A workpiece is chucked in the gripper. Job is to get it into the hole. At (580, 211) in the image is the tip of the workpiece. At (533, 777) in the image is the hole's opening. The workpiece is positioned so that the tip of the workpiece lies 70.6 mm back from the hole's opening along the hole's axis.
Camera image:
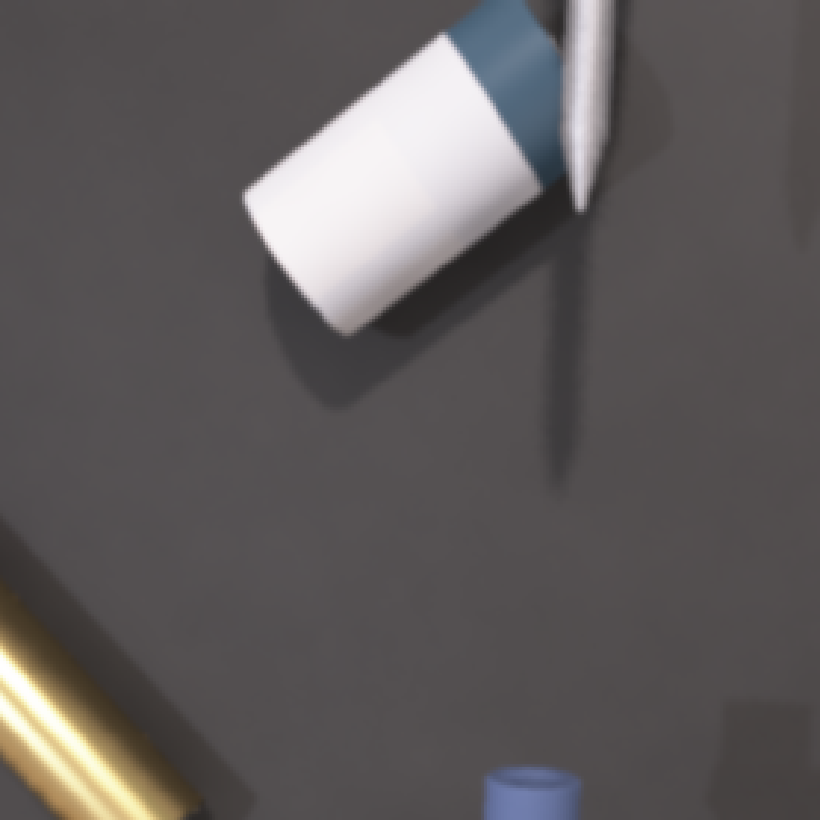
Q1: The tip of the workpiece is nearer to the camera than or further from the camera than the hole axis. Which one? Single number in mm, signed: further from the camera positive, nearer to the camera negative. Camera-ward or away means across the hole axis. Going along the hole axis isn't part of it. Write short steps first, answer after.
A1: Leading end at (580, 211), hole at (533, 777)
Gap along the axis ≈ 70.6 mm
Pushed straight in, it lands at (549, 771)
Its miss has a component of 6.6 px further from the camera
Scale that way ≈ 1.82 px/mm
Offset = 6.6 / 1.82 = 3.6 mm
Answer: 3.6
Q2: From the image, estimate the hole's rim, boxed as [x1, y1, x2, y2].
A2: [507, 770, 559, 783]
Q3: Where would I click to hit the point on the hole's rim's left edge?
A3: (507, 775)
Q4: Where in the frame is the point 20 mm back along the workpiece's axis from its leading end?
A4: (590, 33)
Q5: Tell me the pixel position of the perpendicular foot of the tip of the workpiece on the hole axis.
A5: (563, 204)
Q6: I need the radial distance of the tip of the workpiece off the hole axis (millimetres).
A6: 4.2 mm
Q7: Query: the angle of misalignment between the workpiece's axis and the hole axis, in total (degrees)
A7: 0°
